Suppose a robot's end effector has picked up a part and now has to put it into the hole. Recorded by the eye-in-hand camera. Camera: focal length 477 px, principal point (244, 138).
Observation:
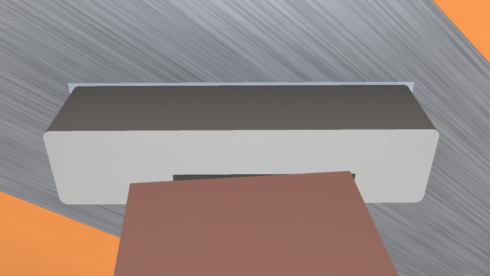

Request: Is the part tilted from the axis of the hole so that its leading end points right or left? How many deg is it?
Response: Left, 5 degrees
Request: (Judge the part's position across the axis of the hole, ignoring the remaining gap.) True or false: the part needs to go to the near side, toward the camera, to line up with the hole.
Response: False
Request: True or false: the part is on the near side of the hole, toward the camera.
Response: True
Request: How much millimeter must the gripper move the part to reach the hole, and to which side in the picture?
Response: 7.2 mm to the right
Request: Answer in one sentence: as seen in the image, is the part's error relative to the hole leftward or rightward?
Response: Its error is leftward.
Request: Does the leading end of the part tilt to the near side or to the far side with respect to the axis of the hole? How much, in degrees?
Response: Near side, 1 degree
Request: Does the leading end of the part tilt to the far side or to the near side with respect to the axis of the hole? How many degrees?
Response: Near side, 1 degree
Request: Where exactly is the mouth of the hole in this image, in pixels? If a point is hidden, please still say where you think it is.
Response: (264, 177)
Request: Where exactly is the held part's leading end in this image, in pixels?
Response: (241, 179)
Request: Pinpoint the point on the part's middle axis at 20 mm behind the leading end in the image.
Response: (248, 226)
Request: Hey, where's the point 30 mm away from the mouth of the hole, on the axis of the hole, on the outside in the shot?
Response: (268, 236)
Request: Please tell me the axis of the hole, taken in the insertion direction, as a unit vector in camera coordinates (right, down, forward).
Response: [-0.01, -0.54, 0.84]
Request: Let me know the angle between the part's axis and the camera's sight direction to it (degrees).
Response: 38 degrees
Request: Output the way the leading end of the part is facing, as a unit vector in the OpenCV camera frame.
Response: [-0.09, -0.54, 0.84]
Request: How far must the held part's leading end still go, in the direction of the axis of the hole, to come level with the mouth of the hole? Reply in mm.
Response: 24.3 mm
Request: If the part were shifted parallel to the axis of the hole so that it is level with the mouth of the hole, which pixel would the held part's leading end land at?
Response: (241, 135)
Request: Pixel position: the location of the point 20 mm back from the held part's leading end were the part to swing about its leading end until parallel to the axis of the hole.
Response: (242, 226)
